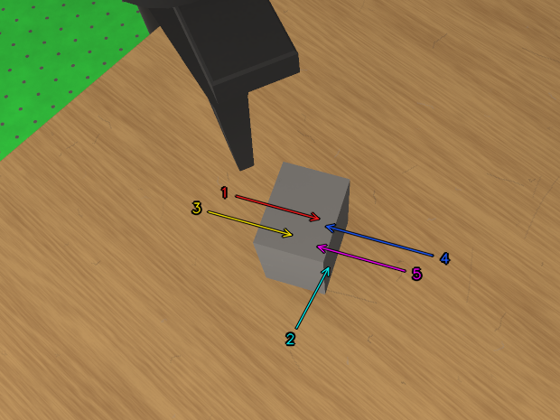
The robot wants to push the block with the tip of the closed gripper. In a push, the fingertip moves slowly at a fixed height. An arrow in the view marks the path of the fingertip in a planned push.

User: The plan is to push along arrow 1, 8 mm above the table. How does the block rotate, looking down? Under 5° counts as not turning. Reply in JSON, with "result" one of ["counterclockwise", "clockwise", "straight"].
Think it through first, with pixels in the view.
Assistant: The push goes from (236, 196) to (318, 218).
In the view, it goes mostly right.
The center of mass is at (305, 231). Projected to the push's height, it's at (306, 243).
The push's line passes above the center of mass.
Pushing right, above the center of mass, turns it clockwise.
Answer: {"result": "clockwise"}
